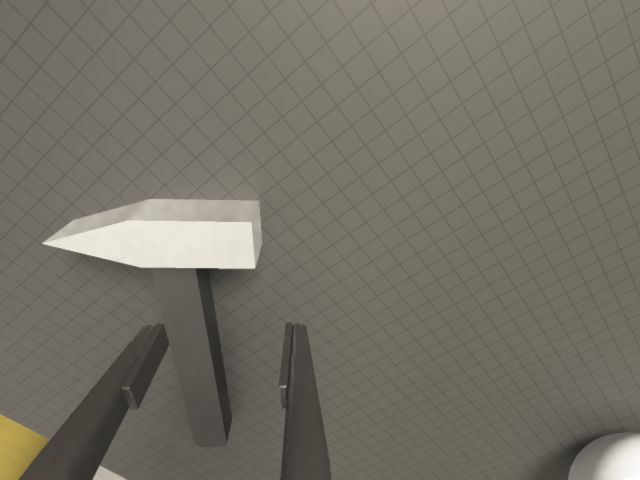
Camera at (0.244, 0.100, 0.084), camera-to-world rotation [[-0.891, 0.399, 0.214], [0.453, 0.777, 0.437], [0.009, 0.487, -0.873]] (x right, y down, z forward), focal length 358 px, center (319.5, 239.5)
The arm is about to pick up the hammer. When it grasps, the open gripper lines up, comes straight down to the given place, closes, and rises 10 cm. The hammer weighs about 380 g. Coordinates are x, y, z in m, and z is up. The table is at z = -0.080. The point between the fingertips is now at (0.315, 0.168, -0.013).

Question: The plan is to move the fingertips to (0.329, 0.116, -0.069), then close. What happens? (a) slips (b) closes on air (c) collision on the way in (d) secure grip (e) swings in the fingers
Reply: b

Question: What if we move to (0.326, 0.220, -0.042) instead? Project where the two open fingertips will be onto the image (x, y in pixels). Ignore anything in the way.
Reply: (237, 367) and (322, 366)

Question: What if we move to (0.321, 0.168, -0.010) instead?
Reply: (150, 344) and (270, 343)

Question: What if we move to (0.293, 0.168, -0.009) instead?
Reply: (215, 318) and (341, 317)

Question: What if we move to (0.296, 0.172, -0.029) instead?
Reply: (227, 293) and (336, 292)
